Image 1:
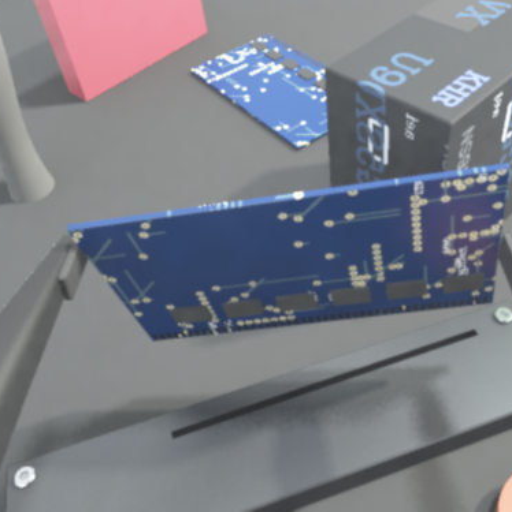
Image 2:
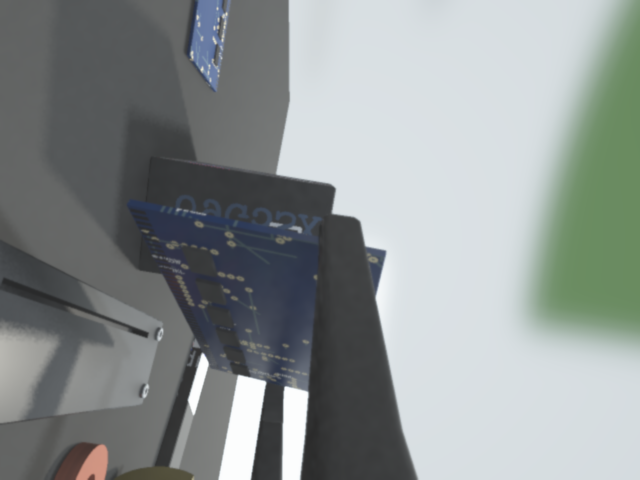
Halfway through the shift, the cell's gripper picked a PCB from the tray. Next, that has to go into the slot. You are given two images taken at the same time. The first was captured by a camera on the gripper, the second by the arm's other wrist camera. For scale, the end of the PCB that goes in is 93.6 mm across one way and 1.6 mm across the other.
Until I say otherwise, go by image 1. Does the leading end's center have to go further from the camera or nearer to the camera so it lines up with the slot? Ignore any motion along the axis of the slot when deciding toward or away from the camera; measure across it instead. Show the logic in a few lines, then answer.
Image 1: leading end at (316, 320), slot at (330, 381)
Image 2: leading end at (181, 308), slot at (100, 318)
Let g be the gap along the axis, d the offset away from image 1's camera, and s the offset to the right in image 1
s ≈ -2.6 mm
In image 1 it looks 16.0 mm out along the axis: 0.5 g + 0.87 d + 0.01 s = 16.0
In image 2 it looks 20.1 mm out along the axis: 0.92 g + 0.13 d + 0.36 s = 20.1
Solving: g = 22.1 mm, d = 5.7 mm
=> Nearer

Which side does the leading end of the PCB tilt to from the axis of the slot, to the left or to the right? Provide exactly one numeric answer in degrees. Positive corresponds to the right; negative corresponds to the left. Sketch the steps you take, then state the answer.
Leading end at (316, 320)
50 mm back along its center line: (280, 208)
If it were straight, that would be at (304, 186)
The difference has a component of 24.9 px to the left
At about 4.64 px/mm, that's 24.9 / 4.64 = 5.4 mm
Its rear end leans asin(5.4 / 50) = 6° that way, so its leading end points to the right
=> 6

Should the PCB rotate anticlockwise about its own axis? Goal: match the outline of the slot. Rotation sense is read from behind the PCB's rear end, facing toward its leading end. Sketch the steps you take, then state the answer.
Across its leading end, its midline runs from (161, 338) to (482, 302)
Matched to the slot, that would run from (163, 382) to (464, 261)
So it's rolled about 17° clockwise
=> Yes
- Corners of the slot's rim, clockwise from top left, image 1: (176, 429), (469, 330), (473, 336), (178, 437)
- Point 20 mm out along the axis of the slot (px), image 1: (328, 342)
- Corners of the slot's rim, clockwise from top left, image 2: (8, 279), (147, 332), (146, 338), (4, 291)
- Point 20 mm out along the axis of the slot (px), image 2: (170, 329)
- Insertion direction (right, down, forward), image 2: [-0.99, -0.16, -0.03]
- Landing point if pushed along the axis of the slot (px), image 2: (106, 296)
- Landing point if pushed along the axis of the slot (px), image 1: (320, 363)

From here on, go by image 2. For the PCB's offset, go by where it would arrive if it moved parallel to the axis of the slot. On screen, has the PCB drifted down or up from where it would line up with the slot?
Up

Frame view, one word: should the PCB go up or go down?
down
